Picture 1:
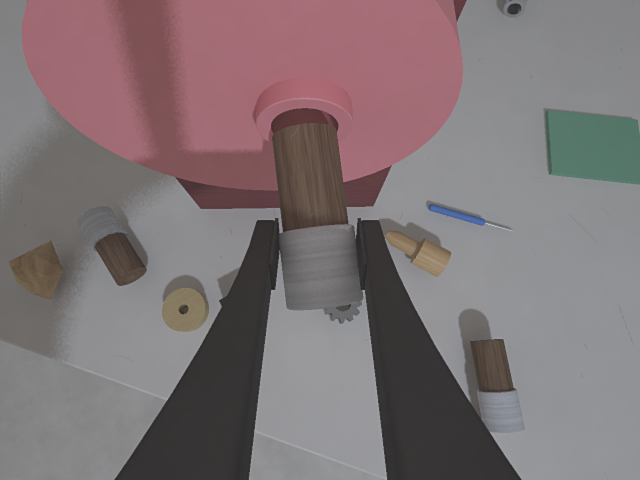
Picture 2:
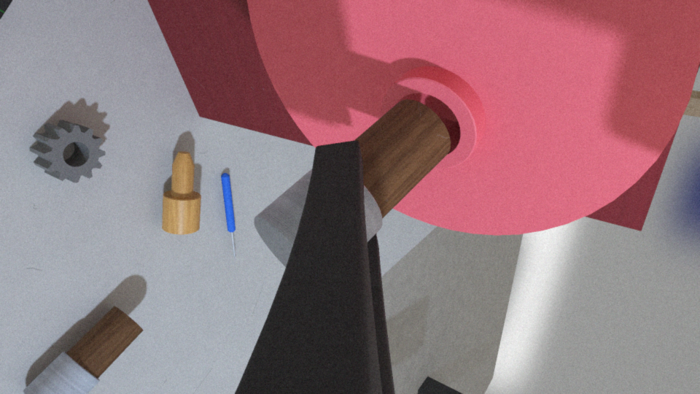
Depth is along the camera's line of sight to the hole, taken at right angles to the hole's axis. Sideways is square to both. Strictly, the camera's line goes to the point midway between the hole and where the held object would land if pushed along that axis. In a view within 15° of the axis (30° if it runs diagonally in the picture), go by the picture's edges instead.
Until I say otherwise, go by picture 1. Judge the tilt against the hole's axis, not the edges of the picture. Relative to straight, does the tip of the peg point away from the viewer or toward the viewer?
toward
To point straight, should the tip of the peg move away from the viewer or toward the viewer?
away
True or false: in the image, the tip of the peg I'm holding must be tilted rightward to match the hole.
True
